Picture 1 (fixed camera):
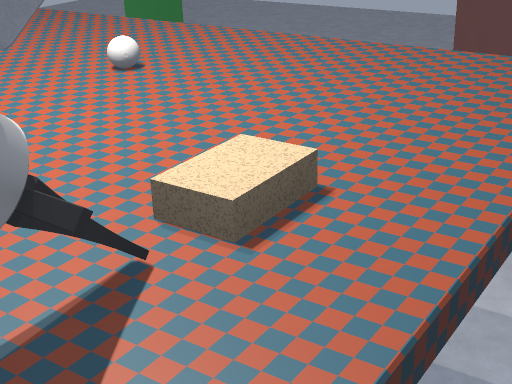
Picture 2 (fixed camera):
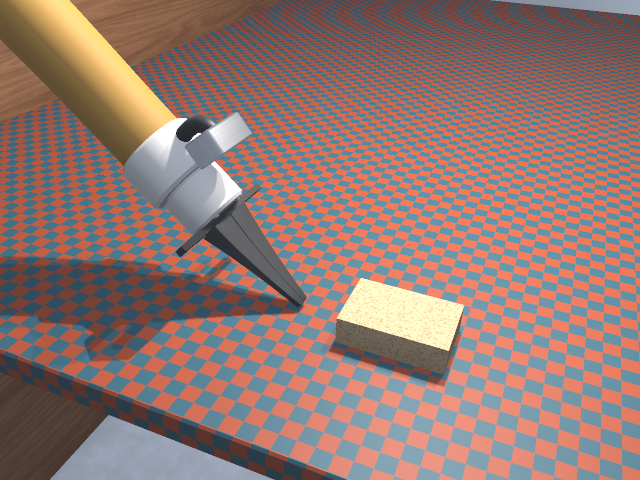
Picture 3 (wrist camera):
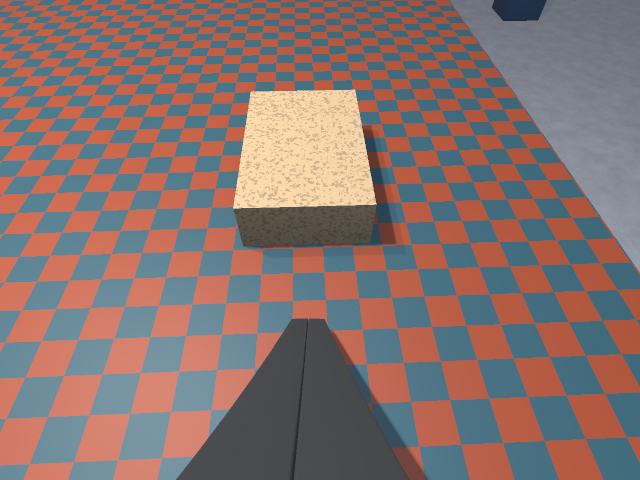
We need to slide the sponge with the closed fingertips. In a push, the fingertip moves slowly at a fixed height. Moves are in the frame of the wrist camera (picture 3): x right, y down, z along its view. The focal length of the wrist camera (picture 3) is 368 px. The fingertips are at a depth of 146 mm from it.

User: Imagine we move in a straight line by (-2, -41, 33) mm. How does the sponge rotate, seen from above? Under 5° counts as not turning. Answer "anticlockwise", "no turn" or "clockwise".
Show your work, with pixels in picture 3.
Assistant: The push goes from (308, 323) to (306, 223).
In picture 3, it goes mostly up.
The center of mass is at (304, 160). Projected to the push's height, it's at (305, 171).
The push's line passes through the center of mass.
Pushing up, through the center of mass, slides it with almost no turn.
Answer: no turn
